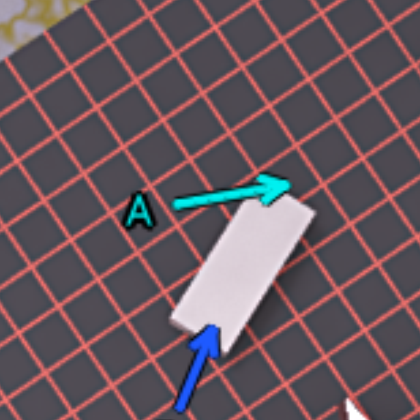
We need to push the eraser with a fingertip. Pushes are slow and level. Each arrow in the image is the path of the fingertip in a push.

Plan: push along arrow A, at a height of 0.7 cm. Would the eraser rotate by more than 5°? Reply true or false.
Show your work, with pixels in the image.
The push goes from [176, 204] to [284, 185].
In the image, it goes mostly right.
The center of mass is at [241, 268].
The push's line passes above the center of mass.
Pushing right, above the center of mass, turns it clockwise.
Answer: true
